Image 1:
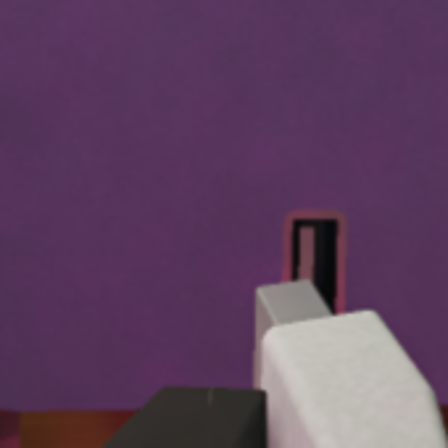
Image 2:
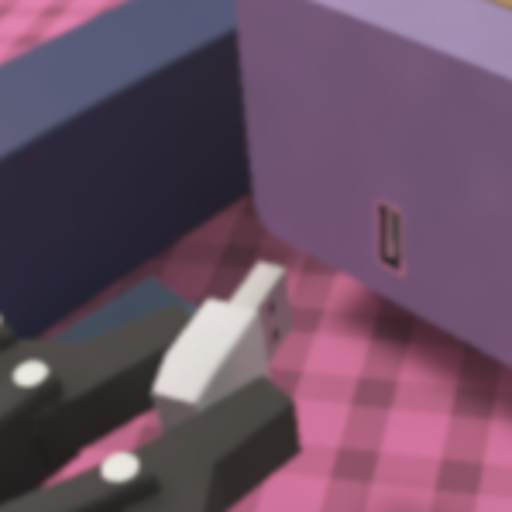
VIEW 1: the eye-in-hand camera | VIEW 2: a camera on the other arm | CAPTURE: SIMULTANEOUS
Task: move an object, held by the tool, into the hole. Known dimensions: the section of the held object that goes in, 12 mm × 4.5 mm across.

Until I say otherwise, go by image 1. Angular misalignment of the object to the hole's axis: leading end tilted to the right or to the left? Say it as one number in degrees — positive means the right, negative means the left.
-20
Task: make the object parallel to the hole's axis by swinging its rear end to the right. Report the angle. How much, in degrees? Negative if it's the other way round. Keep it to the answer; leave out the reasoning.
-20
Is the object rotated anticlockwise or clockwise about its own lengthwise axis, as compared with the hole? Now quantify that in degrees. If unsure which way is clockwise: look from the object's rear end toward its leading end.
0°
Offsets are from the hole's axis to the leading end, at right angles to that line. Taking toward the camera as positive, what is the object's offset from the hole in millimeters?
3.6 mm
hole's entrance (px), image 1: (314, 277)
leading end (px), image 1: (281, 355)
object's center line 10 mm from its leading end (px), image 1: (312, 414)
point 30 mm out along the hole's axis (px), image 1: (270, 427)
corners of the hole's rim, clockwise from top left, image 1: (292, 218), (338, 218), (335, 336), (289, 336)
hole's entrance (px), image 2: (390, 237)
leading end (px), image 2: (276, 295)
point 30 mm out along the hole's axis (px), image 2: (257, 327)
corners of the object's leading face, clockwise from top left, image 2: (259, 261), (286, 267), (293, 328), (267, 322)
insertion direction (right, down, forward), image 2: [0.62, -0.53, 0.58]
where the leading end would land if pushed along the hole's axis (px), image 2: (390, 220)
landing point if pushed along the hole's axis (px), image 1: (316, 241)
